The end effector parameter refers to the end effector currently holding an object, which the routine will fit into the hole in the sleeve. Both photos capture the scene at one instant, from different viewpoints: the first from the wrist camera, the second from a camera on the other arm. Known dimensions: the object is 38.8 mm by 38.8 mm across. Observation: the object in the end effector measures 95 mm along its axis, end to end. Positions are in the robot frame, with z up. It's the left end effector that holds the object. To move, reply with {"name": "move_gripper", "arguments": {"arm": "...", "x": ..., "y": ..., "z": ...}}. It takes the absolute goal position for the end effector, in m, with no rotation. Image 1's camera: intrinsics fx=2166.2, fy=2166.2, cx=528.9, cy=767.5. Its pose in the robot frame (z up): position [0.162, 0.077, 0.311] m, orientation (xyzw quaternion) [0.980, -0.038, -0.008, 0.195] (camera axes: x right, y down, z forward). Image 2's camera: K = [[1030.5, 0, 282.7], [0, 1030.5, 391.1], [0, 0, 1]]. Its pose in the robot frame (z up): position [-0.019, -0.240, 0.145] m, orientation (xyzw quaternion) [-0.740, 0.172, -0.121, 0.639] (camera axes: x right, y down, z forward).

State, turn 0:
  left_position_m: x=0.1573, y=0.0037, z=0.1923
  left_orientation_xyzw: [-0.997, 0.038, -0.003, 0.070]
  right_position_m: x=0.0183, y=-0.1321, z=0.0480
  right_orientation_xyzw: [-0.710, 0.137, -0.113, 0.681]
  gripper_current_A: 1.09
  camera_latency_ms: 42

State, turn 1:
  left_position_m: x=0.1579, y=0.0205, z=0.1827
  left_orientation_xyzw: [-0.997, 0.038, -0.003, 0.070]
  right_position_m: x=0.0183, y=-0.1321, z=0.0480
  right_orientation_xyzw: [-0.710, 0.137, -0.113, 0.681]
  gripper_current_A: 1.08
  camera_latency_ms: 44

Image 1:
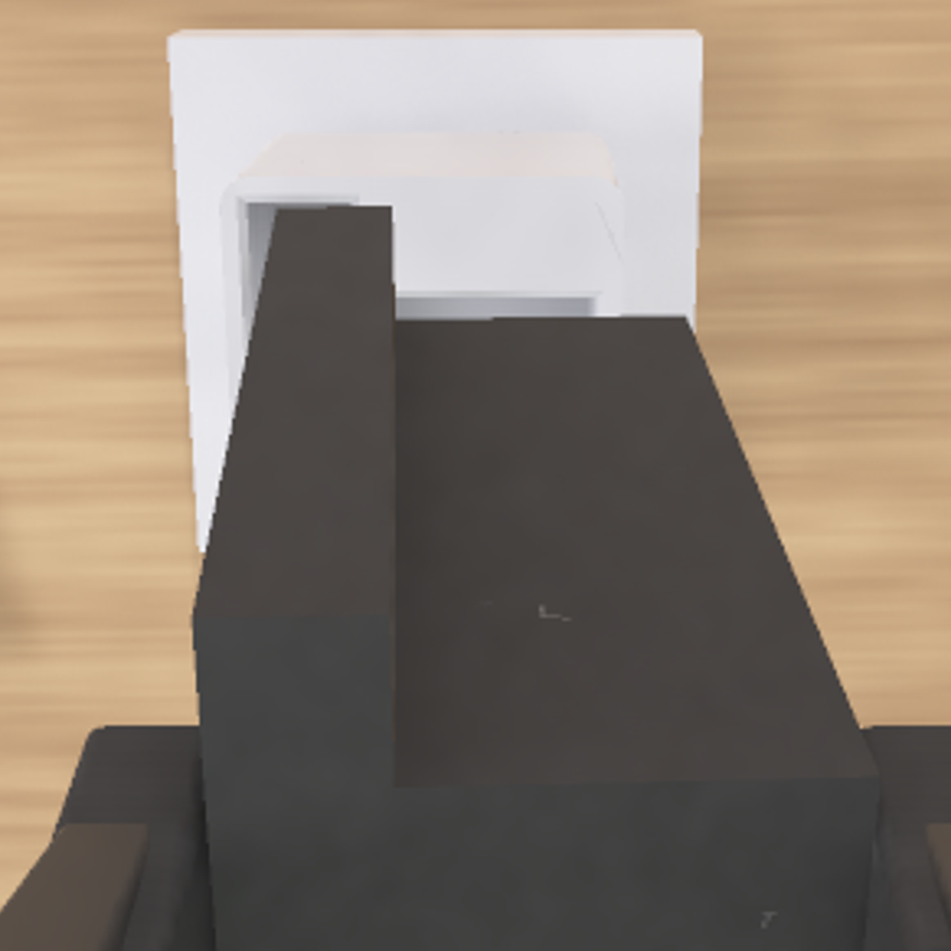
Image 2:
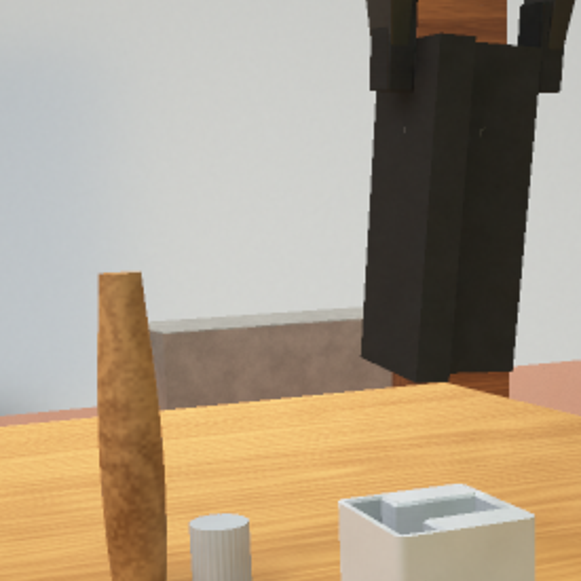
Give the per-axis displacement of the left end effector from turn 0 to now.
x=0.0006, y=0.0168, z=-0.0096
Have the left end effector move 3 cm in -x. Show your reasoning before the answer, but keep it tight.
Now at x=0.1579, y=0.0205, z=0.1827
Move by x=-0.0300, y=0.0000, z=0.0000
x: 0.1579 - 0.0300 = 0.1279
y: 0.0205 + 0.0000 = 0.0205
z: 0.1827 + 0.0000 = 0.1827
So: {"name": "move_gripper", "arguments": {"arm": "left", "x": 0.1279, "y": 0.0205, "z": 0.1827}}
